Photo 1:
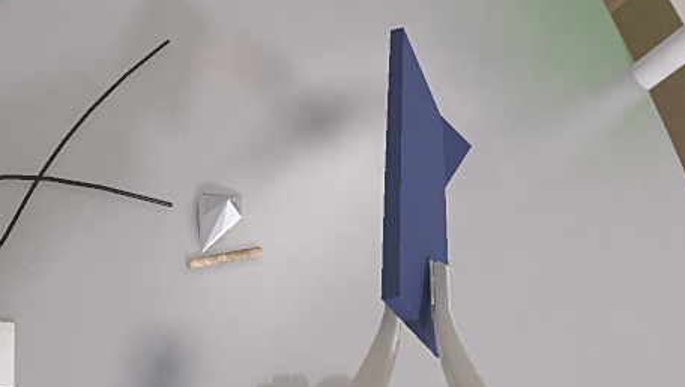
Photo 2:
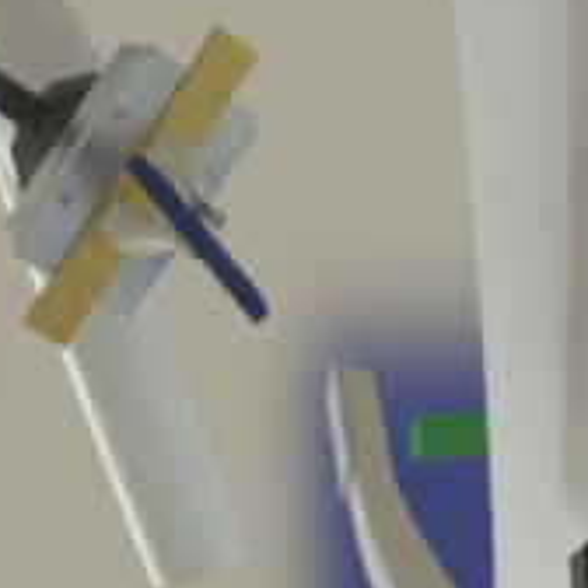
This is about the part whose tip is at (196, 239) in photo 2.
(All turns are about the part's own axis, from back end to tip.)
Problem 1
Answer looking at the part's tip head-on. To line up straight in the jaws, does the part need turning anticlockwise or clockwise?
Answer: anticlockwise

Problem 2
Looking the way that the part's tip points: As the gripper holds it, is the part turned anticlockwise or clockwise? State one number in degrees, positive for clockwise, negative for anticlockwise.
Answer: -17

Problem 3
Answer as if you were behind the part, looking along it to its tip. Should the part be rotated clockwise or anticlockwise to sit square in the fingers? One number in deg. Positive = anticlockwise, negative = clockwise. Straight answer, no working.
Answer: -17

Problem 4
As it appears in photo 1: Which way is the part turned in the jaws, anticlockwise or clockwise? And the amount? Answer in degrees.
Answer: anticlockwise, 17 degrees

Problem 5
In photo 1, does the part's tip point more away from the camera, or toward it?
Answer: away
